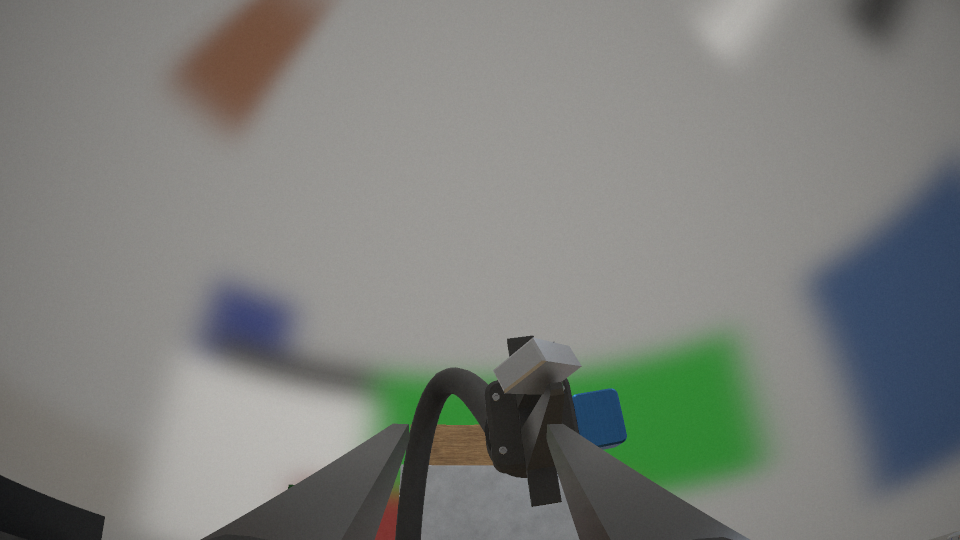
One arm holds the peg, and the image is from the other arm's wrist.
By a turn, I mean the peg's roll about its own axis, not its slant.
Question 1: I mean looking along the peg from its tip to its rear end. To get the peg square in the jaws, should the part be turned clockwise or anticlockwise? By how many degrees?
17 degrees clockwise
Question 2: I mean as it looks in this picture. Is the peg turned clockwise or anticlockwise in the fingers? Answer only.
anticlockwise
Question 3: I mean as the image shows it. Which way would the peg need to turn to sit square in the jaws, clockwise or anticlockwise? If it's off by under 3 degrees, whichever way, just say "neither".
clockwise
